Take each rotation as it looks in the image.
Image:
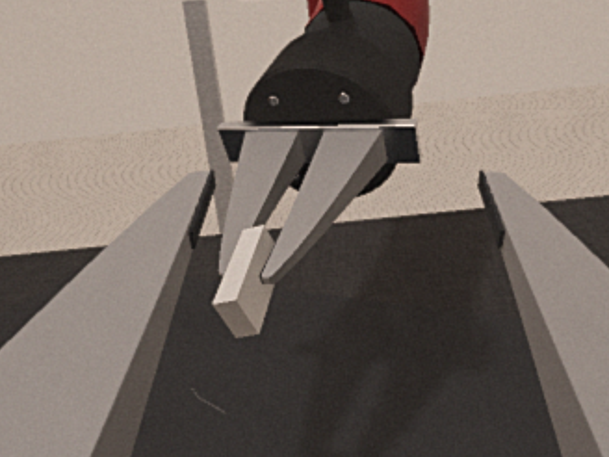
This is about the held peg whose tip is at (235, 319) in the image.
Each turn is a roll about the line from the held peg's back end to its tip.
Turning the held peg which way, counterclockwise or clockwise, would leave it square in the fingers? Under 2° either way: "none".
Clockwise
